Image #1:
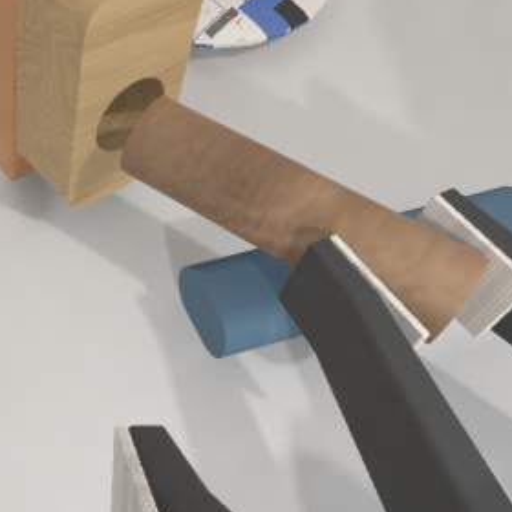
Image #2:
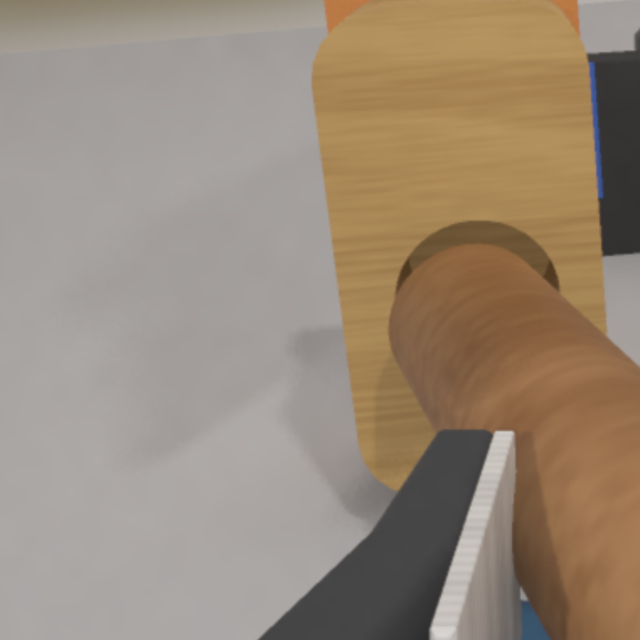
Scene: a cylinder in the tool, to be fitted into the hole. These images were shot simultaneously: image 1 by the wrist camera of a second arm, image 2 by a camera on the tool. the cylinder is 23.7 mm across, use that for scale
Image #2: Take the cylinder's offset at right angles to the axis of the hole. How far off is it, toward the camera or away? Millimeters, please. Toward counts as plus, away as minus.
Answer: -1 mm
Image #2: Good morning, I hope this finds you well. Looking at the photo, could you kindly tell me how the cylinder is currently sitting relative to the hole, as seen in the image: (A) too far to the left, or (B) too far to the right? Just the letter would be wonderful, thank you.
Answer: A
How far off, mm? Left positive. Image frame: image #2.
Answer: 1 mm
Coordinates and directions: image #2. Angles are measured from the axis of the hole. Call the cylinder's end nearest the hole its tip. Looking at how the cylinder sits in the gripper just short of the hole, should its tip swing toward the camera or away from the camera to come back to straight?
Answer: Its tip should swing 2° toward the camera.
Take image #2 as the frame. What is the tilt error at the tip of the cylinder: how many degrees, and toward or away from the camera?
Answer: 2° away from the camera
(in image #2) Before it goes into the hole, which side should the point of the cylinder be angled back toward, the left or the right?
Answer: It should be angled back toward the right.
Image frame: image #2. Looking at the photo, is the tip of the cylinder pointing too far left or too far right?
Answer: It's pointing too far left.
